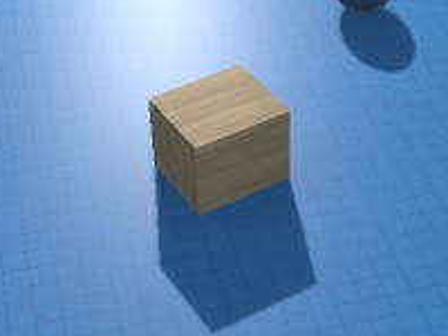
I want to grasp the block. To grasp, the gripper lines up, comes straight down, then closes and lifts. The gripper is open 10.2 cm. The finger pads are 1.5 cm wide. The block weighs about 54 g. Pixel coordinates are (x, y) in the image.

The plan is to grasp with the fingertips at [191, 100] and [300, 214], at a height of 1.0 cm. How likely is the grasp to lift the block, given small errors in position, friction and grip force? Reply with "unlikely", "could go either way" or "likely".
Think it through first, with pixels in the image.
Way in: clear.
The fingers overlap it by 3.0 cm from their tips.
Width at the pads: 4.4 cm
Once gripped, the pads press on it head-on.
Weight: about 54 g
Center of mass: [220, 138], 0.9 cm horizontally from the middle of where it's gripped
The pads can hold that.
Answer: likely
